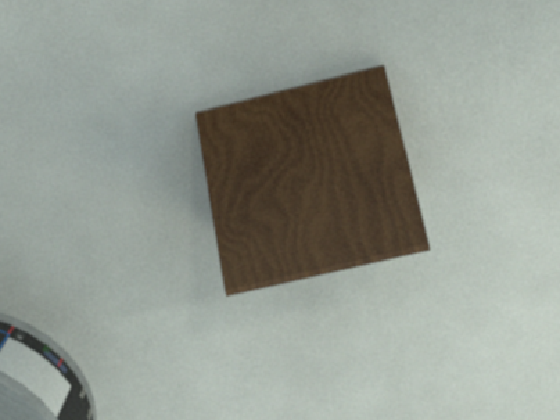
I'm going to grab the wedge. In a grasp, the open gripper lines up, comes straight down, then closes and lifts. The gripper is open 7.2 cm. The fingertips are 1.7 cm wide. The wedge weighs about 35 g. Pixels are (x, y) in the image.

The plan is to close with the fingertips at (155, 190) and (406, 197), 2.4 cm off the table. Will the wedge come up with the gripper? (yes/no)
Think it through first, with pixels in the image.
Way in: a finger hits the wedge at (419, 246).
Answer: no
